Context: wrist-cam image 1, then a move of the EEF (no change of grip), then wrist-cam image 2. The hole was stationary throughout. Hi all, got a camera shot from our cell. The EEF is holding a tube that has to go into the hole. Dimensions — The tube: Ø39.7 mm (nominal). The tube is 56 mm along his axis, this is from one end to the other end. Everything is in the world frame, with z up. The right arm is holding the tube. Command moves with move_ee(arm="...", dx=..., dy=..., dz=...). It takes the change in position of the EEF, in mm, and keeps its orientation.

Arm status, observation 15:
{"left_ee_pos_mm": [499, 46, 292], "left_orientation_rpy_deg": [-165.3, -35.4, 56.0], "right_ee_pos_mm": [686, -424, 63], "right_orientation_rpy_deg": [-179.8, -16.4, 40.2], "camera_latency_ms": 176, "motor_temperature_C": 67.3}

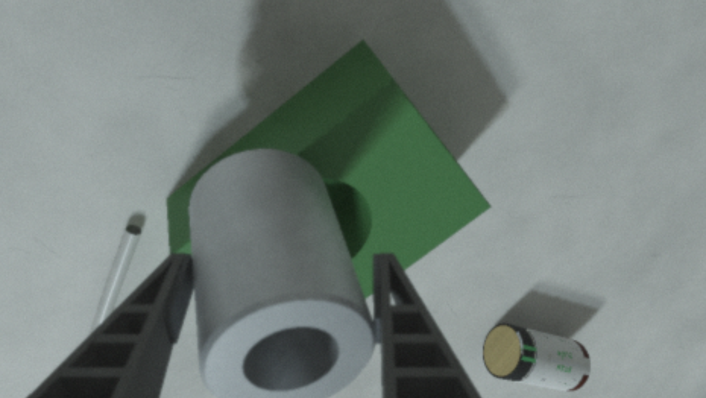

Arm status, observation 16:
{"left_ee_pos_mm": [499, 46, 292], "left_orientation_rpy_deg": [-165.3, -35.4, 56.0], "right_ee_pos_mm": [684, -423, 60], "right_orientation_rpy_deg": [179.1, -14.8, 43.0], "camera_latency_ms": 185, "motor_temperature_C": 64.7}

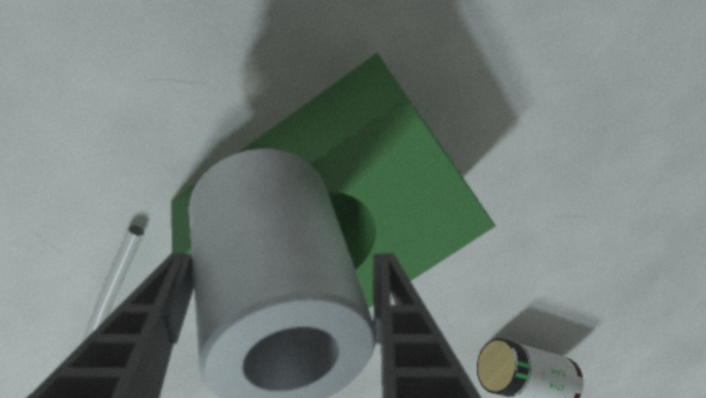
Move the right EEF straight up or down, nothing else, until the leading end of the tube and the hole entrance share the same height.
move_ee(arm="right", dx=0, dy=0, dz=-2)

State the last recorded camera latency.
185 ms
